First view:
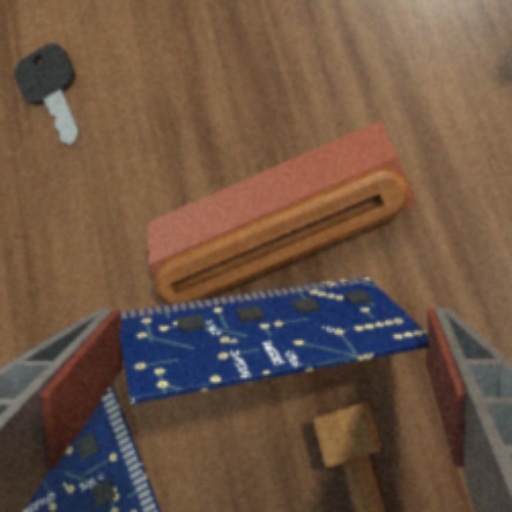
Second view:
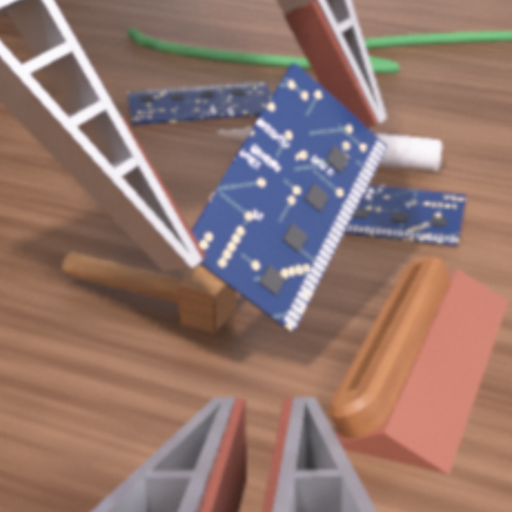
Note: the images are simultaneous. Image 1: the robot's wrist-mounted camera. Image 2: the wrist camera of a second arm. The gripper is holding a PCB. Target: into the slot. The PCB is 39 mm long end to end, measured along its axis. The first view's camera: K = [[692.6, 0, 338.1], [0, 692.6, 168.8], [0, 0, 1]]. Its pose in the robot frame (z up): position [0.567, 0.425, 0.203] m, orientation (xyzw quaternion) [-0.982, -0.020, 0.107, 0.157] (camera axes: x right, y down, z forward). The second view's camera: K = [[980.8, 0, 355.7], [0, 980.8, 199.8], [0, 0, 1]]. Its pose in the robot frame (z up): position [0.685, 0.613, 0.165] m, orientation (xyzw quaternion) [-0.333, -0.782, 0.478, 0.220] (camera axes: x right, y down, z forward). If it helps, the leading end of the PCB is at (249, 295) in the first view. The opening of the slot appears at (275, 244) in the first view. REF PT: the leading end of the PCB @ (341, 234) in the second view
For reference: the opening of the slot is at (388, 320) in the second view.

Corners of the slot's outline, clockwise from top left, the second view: (413, 264), (424, 261), (357, 388), (345, 392)
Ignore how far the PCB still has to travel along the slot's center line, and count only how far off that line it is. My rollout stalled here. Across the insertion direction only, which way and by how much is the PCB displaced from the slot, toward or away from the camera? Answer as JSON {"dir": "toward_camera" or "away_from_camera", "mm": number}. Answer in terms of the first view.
{"dir": "away_from_camera", "mm": 7.2}
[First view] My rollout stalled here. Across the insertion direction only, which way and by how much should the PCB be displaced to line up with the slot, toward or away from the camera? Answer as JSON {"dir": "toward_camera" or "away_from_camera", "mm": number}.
{"dir": "toward_camera", "mm": 7.2}
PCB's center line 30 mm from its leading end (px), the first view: (283, 351)
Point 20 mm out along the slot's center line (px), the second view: (356, 260)
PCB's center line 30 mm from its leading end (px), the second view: (263, 169)
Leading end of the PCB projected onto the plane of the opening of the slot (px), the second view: (384, 311)
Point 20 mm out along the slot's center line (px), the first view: (269, 265)
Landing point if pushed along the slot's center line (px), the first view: (260, 264)
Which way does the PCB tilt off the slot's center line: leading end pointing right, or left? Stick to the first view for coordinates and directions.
Left
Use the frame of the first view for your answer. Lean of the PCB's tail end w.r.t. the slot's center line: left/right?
Right
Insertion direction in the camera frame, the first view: [0.00, -0.17, 0.99]
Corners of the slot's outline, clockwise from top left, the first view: (169, 283), (379, 193), (384, 204), (174, 295)
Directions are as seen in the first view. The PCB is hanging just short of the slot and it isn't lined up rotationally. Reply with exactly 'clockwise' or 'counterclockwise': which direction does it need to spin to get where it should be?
counterclockwise
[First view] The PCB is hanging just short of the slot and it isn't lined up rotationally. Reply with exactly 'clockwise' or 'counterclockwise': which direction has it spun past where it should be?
clockwise
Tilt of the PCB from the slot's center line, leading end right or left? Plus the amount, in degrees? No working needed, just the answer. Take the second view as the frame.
Right, 20°
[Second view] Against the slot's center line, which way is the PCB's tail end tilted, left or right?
Left
